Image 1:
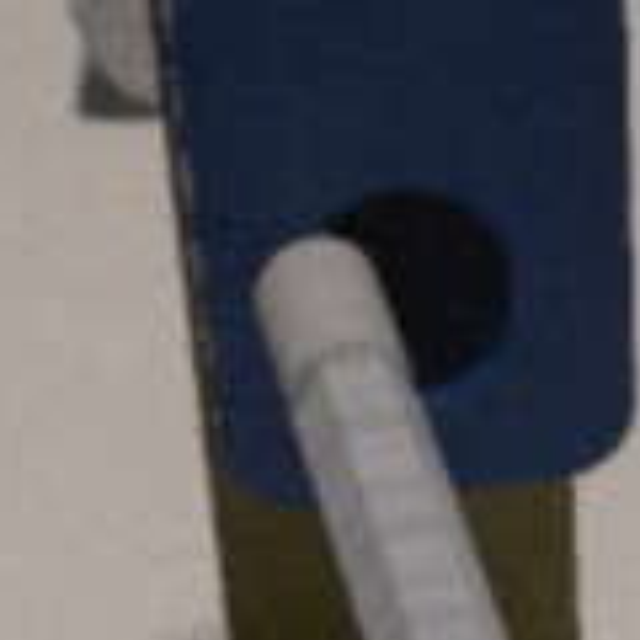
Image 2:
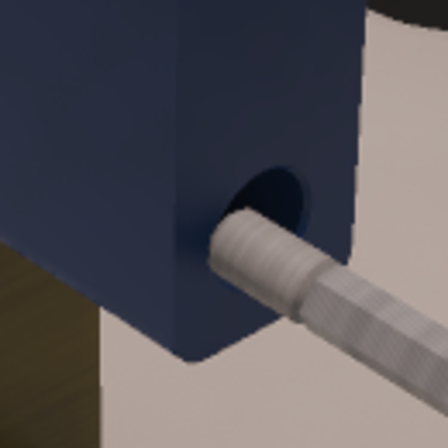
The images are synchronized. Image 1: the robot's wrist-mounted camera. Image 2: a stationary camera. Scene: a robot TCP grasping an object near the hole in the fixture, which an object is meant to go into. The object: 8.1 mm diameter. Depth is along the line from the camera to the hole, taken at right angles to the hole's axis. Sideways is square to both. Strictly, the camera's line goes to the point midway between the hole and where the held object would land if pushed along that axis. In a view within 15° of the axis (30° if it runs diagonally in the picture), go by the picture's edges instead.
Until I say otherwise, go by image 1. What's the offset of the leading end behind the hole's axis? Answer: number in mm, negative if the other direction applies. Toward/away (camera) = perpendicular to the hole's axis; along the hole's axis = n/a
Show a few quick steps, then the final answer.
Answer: Image 1: leading end at (313, 286), hole at (408, 300)
Image 2: leading end at (226, 237), hole at (262, 229)
Let g be the gap along the axis, d the offset away from image 1's camera, and s the offset to the right in image 1
s ≈ -5.9 mm
In image 1 it looks -2.2 mm out along the axis: 0.45 g + 0.89 d + 0.02 s = -2.2
In image 2 it looks -2.9 mm out along the axis: 0.81 g + 0.44 d + 0.38 s = -2.9
Solving: g = 0.6 mm, d = -2.7 mm
Answer: -2.7

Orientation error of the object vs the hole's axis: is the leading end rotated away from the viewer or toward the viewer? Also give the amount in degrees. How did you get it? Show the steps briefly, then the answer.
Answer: If it were straight, the object would be seen about 26° from end-on
It's seen about 33° from end-on
Its rear end leans 33 - 26 = 7° away from the viewer, so its leading end points toward the viewer
Answer: 7° toward

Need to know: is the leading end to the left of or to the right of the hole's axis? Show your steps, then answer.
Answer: Leading end at (313, 286), hole at (408, 300)
Gap along the axis ≈ 0.6 mm
Pushed straight in, it lands at (312, 282)
Its miss has a component of 89.6 px to the left
Scale that way ≈ 15.18 px/mm
Offset = 89.6 / 15.18 = 5.9 mm
Answer: left
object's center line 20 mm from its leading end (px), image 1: (375, 465)
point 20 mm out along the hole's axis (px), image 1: (442, 452)
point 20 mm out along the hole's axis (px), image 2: (395, 306)
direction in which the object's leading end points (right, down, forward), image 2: [-0.70, -0.45, 0.56]
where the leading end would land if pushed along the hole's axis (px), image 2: (222, 235)
